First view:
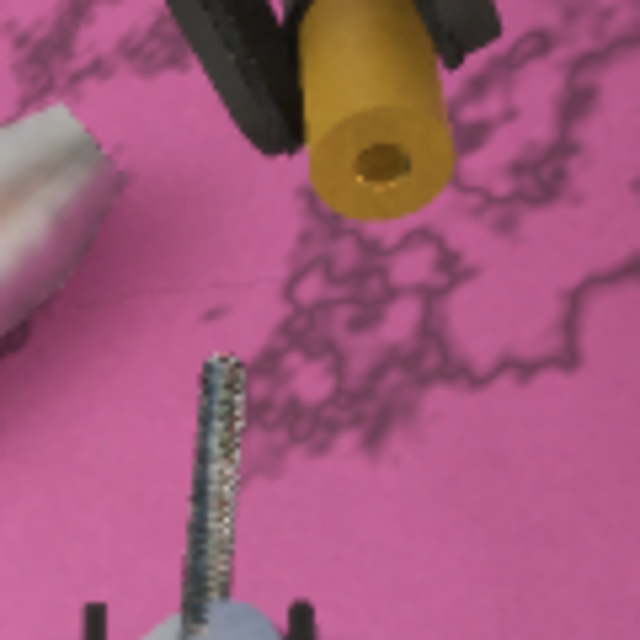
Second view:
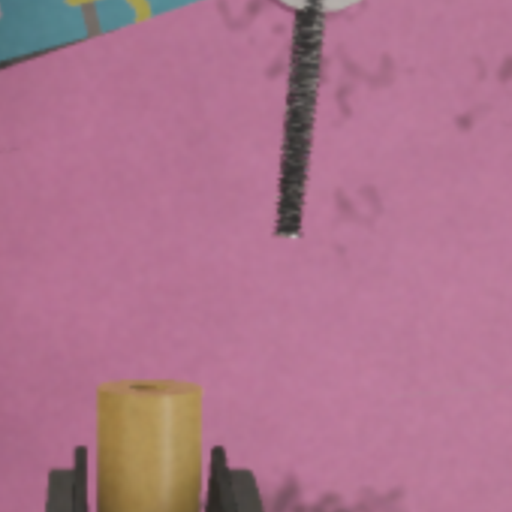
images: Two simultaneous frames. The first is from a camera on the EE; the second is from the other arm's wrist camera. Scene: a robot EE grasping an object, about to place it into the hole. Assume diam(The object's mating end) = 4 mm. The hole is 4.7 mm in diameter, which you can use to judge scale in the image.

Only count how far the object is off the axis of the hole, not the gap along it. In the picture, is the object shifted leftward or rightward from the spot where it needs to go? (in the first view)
It's shifted leftward.

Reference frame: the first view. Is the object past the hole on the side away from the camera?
Yes

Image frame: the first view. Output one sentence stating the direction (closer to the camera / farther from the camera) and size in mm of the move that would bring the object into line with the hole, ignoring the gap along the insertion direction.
Move it 5.6 mm closer to the camera.

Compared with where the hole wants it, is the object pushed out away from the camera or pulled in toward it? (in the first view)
Pushed out

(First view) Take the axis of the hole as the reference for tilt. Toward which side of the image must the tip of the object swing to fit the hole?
Left

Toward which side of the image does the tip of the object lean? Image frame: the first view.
Right
